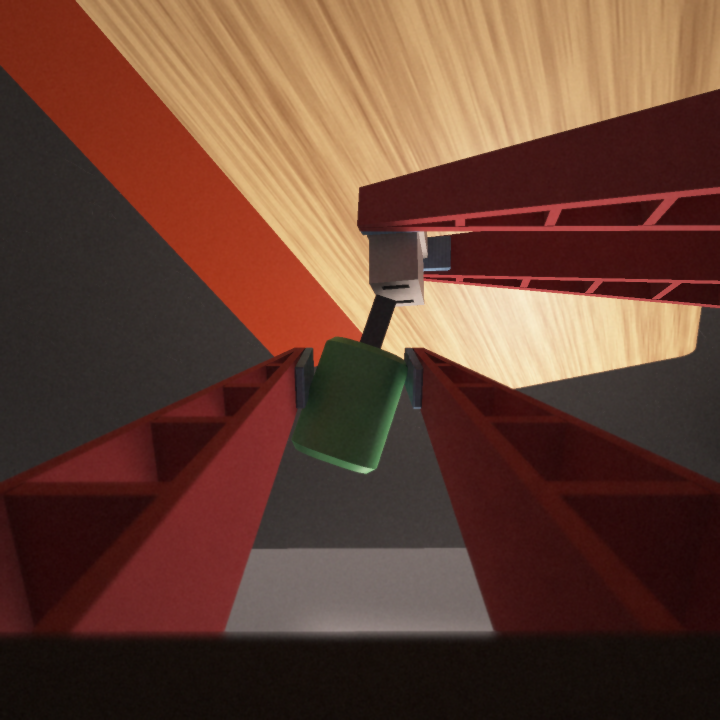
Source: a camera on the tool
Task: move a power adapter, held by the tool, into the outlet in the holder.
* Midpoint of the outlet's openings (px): (398, 294)
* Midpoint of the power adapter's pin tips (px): (385, 303)
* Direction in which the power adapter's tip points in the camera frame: [0.32, -0.94, 0.13]
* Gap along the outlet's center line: 1 mm
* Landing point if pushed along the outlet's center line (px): (385, 299)
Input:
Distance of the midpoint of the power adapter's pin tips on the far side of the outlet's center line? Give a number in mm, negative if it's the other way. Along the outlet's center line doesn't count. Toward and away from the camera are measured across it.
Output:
+4
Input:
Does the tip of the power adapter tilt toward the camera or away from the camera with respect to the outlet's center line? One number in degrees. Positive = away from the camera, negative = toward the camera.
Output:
-2
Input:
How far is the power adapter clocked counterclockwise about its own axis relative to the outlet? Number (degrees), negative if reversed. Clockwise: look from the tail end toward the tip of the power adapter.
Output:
-14
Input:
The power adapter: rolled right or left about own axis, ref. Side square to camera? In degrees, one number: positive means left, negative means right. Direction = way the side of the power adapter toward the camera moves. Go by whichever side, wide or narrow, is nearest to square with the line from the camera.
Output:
+1
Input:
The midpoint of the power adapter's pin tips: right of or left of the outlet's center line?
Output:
Left
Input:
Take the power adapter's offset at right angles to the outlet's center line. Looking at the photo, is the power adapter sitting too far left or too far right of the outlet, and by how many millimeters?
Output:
Too far left, 4 mm
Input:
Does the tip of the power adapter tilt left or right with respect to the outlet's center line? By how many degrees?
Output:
Right, 19°
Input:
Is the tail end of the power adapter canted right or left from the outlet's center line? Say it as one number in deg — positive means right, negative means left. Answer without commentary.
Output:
-19
